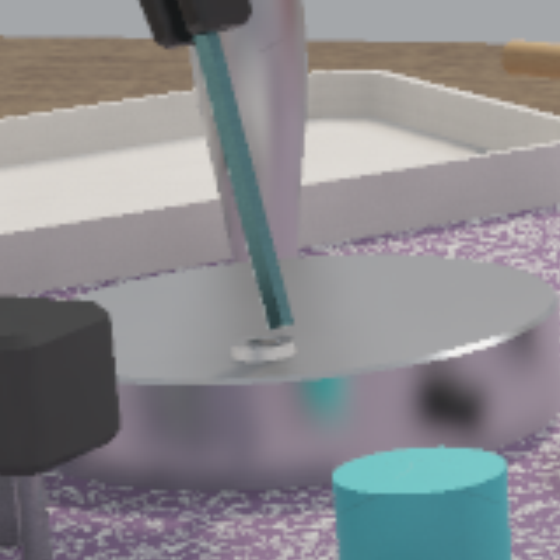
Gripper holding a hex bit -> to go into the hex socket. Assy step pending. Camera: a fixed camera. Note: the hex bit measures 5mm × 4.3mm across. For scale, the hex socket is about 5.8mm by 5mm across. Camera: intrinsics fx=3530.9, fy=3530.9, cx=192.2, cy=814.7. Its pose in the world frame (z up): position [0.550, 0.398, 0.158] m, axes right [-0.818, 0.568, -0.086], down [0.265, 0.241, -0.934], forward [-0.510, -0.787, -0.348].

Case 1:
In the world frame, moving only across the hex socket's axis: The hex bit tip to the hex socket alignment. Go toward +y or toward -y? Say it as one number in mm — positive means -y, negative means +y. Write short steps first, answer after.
Move to the right ≈ -3.4 mm, along [-0.82, 0.57, 0.00]
Move away from the viewer ≈ -2.4 mm, along [-0.57, -0.82, 0.00]
y: -3.4 × 0.57 + -2.4 × -0.82 = 0.0 mm
Answer: 0.0
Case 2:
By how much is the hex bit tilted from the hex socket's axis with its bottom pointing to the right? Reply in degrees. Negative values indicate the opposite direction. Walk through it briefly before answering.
Bottom at (281, 327)
30 mm back along its center line: (237, 157)
If it were straight, that would be at (267, 154)
The difference has a component of 30.7 px to the left
At about 5.84 px/mm, that's 30.7 / 5.84 = 5.3 mm
Its rear end leans asin(5.3 / 30) = 10° that way, so its bottom points to the right
Answer: 10
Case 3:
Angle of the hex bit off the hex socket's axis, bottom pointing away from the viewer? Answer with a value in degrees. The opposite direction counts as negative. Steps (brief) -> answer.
If it were straight, the hex bit would be seen about 77° from end-on
It's seen about 93° from end-on
Its rear end leans 93 - 77 = 16° away from the viewer, so its bottom points toward the viewer
Answer: -16
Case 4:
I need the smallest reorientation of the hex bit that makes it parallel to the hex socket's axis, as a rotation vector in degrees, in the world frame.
[-19, 1, 0]
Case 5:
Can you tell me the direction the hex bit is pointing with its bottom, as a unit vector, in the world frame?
[0.01, 0.32, -0.95]
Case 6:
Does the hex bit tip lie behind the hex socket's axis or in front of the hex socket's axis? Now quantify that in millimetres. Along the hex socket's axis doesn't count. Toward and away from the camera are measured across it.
Hard to tell from this view: probably between 3.0 mm in front and 9.0 mm behind. I'd look again from closer, or from another side.
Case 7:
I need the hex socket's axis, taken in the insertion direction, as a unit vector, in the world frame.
[0.00, 0.00, -1.00]
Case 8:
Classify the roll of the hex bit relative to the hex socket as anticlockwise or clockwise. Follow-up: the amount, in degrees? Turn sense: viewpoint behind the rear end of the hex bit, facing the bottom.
Hard to tell from this view: probably between 41 degrees clockwise and 16 degrees anticlockwise. I'd look again from closer, or from another side.
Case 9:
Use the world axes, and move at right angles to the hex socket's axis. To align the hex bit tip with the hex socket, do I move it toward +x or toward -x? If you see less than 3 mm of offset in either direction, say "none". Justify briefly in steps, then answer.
Move to the right ≈ -3.4 mm, along [-0.82, 0.57, 0.00]
Move away from the viewer ≈ -2.4 mm, along [-0.57, -0.82, 0.00]
x: -3.4 × -0.82 + -2.4 × -0.57 = 4.2 mm
Answer: +x
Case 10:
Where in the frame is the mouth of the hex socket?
(262, 341)
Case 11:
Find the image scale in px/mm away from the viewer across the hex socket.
1.3
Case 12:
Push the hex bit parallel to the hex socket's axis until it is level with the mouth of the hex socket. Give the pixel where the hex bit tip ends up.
(282, 336)
